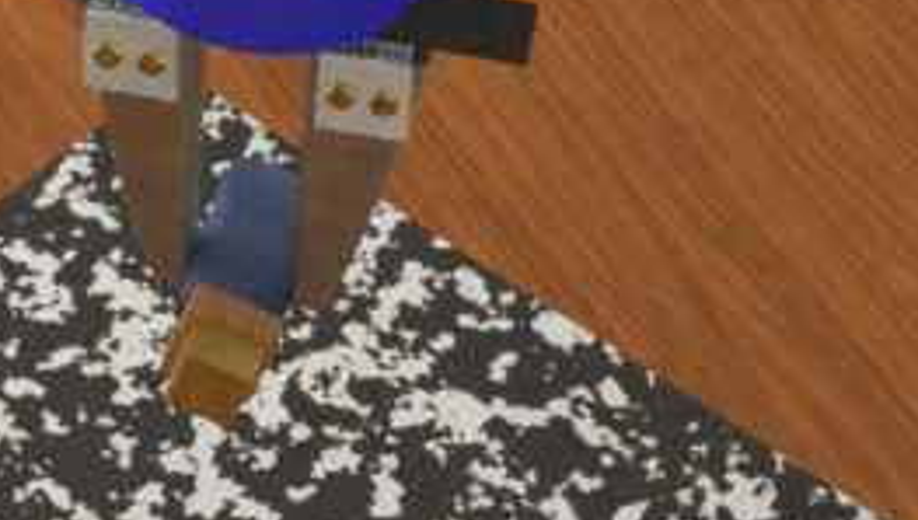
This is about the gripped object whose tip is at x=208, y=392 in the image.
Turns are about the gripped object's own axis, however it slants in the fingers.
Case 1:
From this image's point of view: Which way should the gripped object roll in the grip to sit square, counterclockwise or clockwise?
Counterclockwise
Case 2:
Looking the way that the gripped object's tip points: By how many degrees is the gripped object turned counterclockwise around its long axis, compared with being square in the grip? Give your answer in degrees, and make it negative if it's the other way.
18
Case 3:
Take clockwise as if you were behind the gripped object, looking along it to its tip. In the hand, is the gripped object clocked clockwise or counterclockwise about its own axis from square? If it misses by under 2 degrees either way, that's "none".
Counterclockwise
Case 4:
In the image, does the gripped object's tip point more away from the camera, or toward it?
Toward
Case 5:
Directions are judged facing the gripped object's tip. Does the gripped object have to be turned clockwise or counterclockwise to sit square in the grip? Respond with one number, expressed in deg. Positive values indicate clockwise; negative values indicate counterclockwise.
-18
